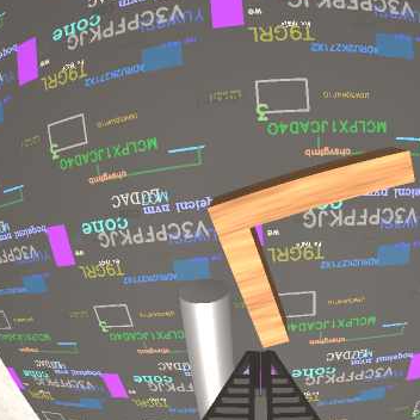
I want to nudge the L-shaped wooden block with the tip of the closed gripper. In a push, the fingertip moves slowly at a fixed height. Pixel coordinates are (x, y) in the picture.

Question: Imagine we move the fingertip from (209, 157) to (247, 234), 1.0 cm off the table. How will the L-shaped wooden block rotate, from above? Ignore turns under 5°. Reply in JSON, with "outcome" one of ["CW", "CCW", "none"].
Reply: {"outcome": "CCW"}
